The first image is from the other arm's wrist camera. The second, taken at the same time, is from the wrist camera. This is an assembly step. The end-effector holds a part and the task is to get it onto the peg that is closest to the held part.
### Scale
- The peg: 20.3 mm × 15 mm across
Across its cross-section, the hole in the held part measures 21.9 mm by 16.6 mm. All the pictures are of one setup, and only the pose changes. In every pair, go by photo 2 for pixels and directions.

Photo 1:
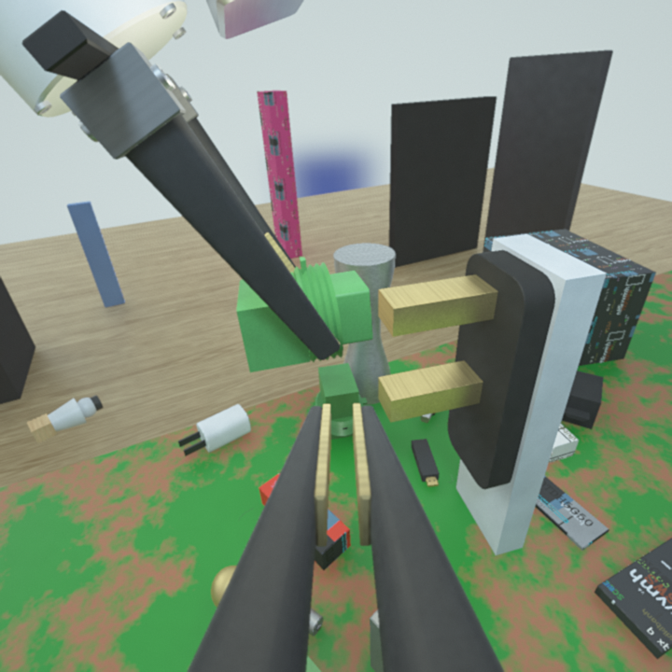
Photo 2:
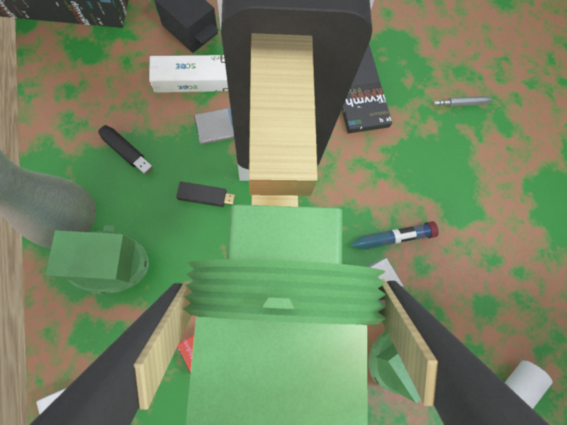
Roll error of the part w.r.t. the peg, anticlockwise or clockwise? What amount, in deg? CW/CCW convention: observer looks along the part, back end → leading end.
Anticlockwise, 7°
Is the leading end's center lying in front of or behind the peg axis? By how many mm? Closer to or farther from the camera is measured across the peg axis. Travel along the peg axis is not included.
In front, 6.9 mm
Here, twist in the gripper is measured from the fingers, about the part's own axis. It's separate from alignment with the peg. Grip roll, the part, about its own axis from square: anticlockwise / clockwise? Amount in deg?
Anticlockwise, 3°
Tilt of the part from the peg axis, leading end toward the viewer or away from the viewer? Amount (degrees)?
Toward, 2°

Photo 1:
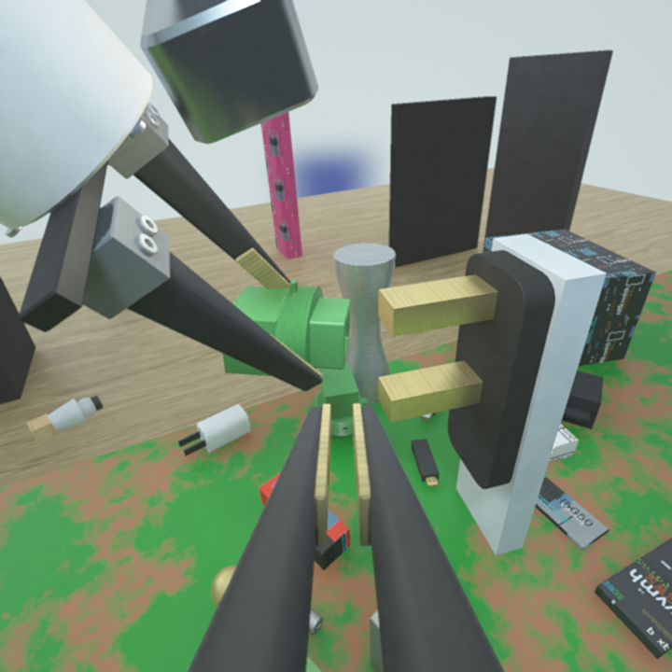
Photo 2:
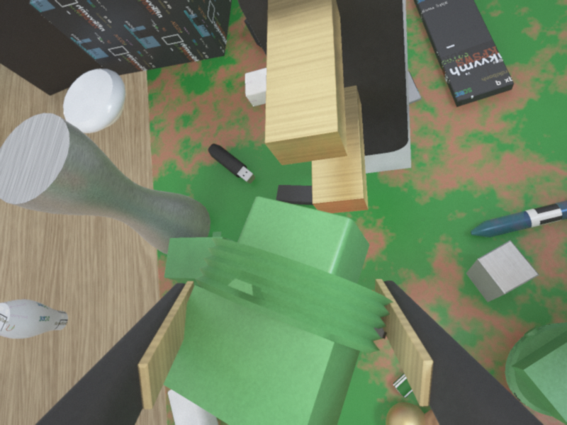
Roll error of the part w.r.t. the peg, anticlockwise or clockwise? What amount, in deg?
Anticlockwise, 5°
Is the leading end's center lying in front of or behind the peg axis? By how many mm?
Behind, 7.7 mm
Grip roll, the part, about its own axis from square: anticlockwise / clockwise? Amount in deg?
Anticlockwise, 24°
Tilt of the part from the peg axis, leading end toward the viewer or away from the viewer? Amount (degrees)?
Toward, 3°

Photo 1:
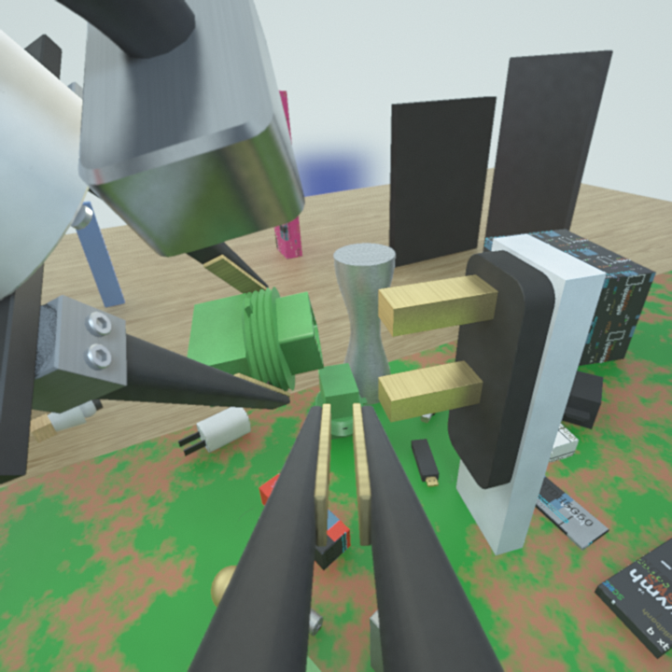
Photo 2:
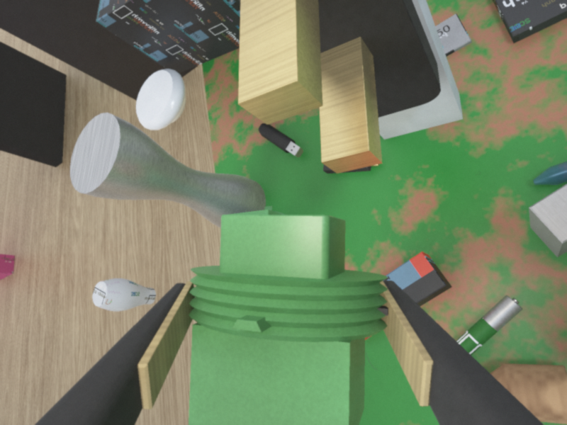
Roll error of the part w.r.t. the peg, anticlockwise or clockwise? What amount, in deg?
Clockwise, 14°
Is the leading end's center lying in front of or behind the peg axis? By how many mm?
Behind, 2.9 mm
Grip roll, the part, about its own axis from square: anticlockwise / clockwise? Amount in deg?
Anticlockwise, 19°
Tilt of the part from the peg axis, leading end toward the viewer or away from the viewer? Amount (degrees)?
Toward, 12°

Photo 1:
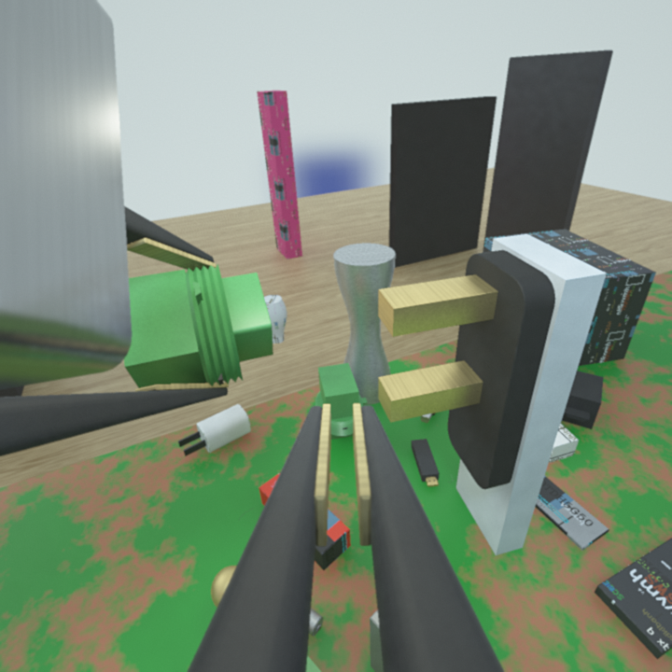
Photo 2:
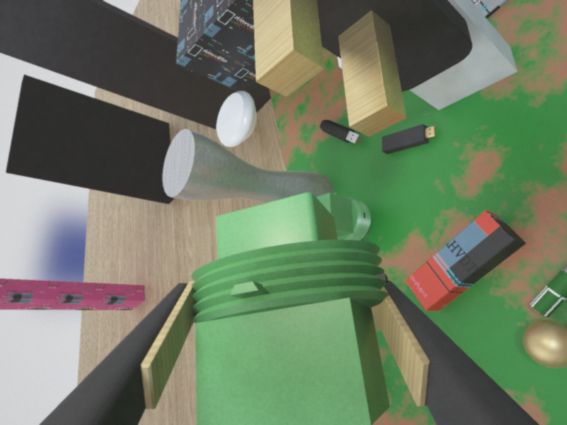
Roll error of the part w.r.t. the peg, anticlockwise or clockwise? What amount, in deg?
Clockwise, 27°
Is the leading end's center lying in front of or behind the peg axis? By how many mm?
In front, 6.1 mm
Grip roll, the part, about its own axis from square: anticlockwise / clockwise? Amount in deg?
Anticlockwise, 22°
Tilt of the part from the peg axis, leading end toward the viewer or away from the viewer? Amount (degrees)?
Away, 4°

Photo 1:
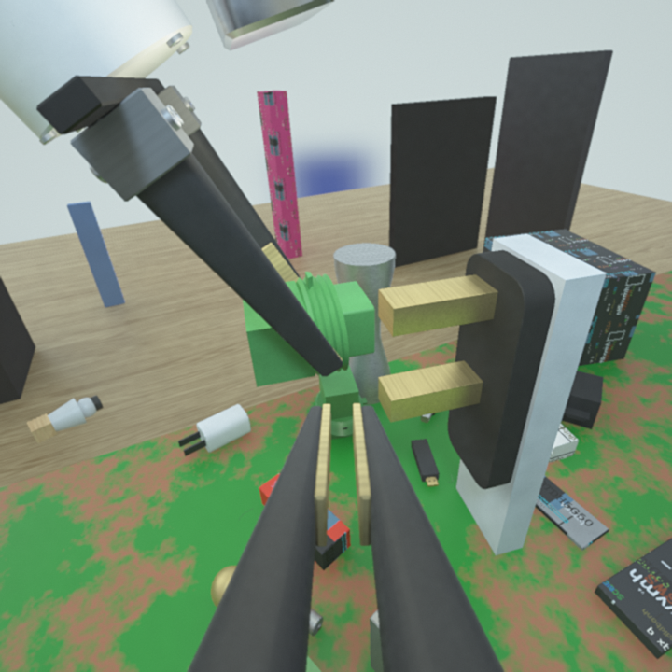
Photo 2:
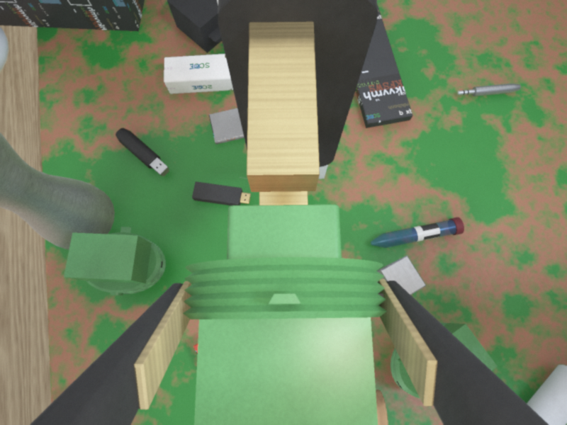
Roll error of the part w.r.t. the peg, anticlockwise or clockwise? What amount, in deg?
0°
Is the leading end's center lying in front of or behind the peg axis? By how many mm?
0.0 mm
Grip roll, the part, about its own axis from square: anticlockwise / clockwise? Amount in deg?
0°
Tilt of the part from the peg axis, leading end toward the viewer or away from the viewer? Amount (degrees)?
0°

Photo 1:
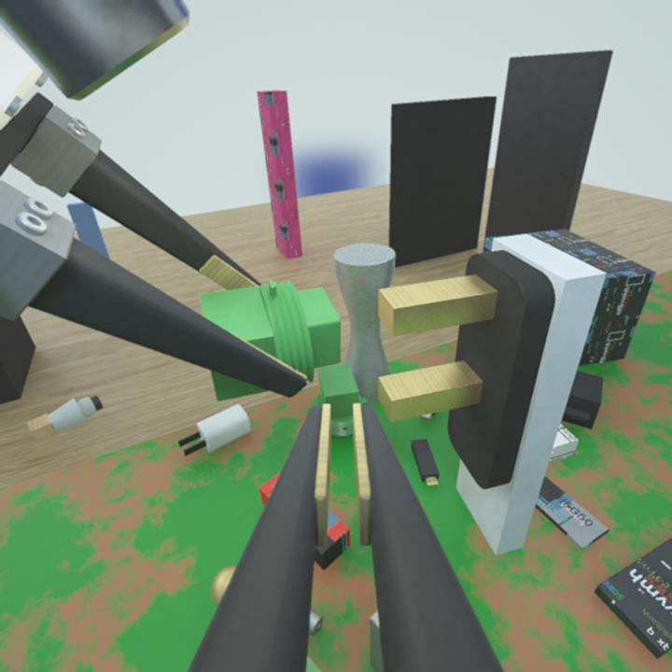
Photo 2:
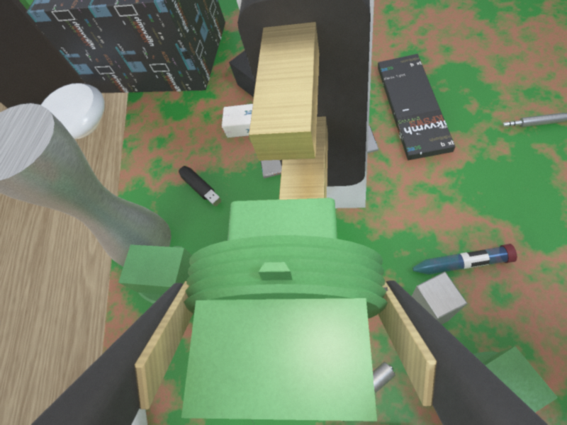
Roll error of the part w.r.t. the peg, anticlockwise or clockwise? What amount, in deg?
Clockwise, 4°
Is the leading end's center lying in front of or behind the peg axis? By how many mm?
In front, 0.6 mm
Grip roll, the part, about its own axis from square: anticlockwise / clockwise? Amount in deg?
Anticlockwise, 5°
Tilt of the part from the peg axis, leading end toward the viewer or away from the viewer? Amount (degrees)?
Away, 2°
